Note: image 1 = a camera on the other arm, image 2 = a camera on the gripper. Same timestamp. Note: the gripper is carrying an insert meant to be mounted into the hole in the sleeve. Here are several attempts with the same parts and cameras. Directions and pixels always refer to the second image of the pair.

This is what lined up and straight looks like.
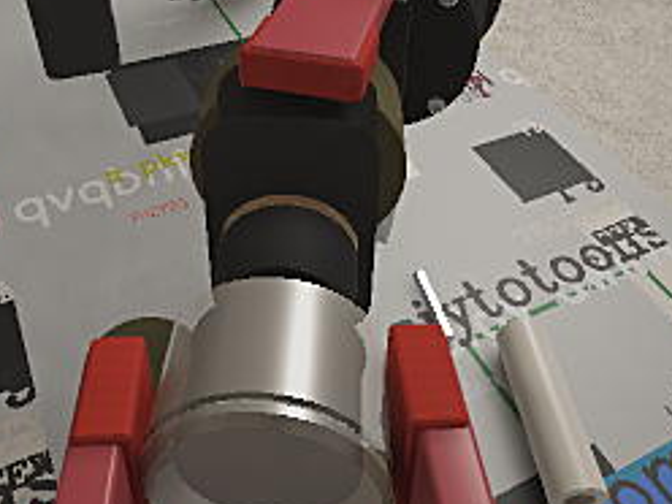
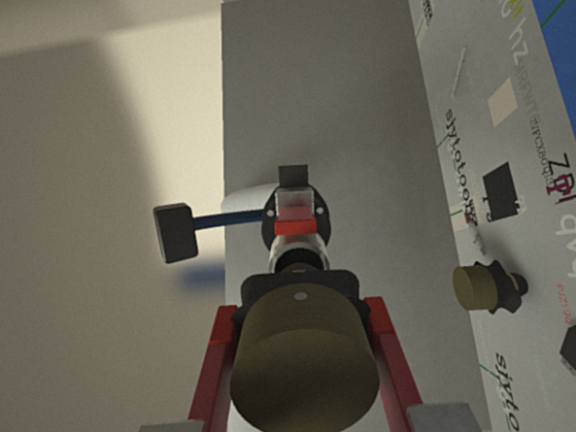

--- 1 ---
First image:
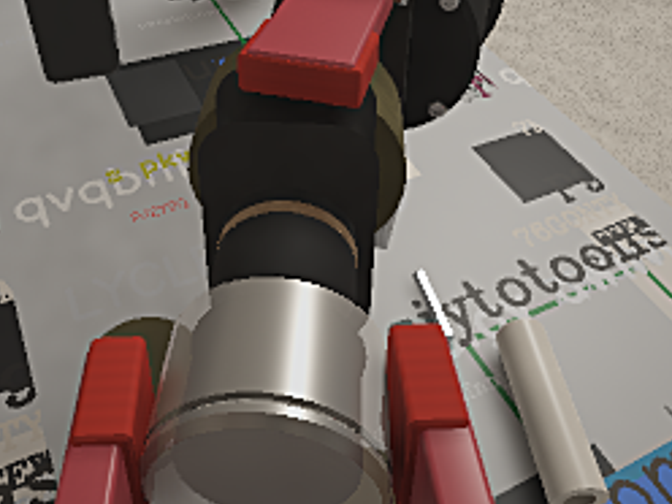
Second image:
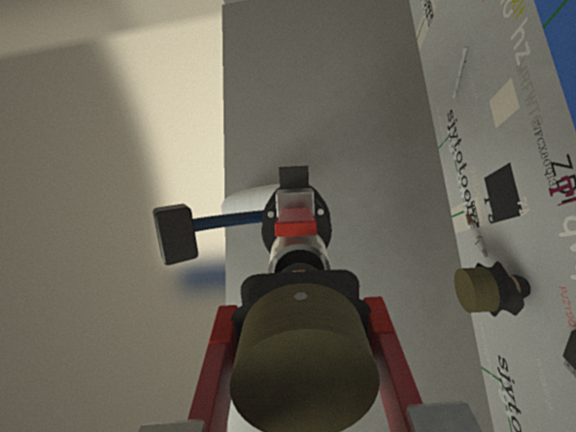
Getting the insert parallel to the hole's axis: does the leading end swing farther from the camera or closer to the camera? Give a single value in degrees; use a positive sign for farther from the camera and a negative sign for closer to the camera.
0
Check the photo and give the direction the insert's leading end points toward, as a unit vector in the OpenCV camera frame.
[-0.04, -0.32, 0.95]
